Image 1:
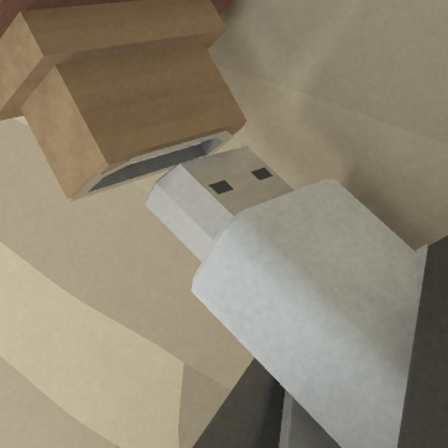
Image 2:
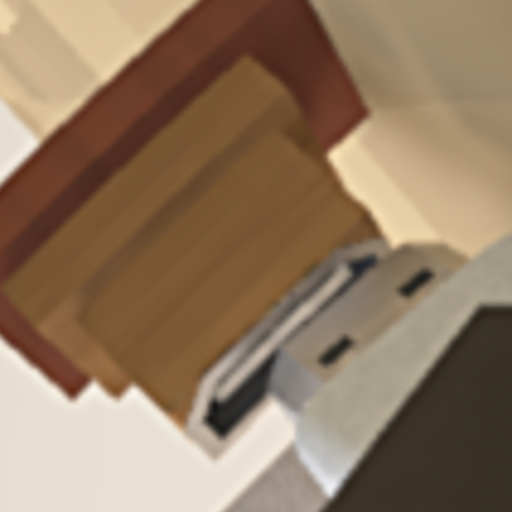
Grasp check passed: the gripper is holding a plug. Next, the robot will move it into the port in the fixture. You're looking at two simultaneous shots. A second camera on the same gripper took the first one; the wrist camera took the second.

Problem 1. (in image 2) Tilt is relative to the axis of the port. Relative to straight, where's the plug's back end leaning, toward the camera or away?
It's leaning toward the camera.

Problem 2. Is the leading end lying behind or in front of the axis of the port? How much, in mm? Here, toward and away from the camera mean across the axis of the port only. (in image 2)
0.2 mm behind

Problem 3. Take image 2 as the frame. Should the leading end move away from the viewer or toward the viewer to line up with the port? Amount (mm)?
0.2 mm toward

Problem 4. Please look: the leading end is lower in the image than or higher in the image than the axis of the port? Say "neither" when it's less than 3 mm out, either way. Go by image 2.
higher

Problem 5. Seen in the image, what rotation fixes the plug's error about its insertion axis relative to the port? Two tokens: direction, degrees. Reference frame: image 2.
anticlockwise 6

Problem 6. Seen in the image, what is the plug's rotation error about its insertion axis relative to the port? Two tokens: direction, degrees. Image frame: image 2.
clockwise 6

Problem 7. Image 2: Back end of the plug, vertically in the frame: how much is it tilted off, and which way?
4°, up

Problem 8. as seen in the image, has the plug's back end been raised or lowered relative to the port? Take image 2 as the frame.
it's been raised.
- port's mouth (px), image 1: (164, 160)
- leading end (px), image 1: (204, 169)
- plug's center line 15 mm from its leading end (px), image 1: (309, 270)
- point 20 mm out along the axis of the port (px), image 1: (264, 345)
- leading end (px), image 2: (356, 317)
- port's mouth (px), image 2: (290, 340)
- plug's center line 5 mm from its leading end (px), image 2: (399, 348)
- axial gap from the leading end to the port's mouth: 2.2 mm
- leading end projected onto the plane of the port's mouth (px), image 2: (333, 297)
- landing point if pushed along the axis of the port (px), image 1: (193, 151)

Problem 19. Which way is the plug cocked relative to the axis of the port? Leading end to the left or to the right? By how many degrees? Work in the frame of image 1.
15° left
